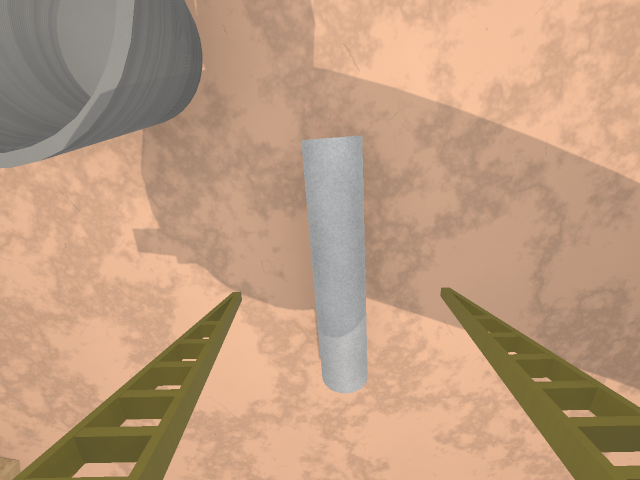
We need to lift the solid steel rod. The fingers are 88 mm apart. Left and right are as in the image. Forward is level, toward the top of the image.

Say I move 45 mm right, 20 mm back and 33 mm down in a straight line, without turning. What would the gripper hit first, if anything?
The solid steel rod
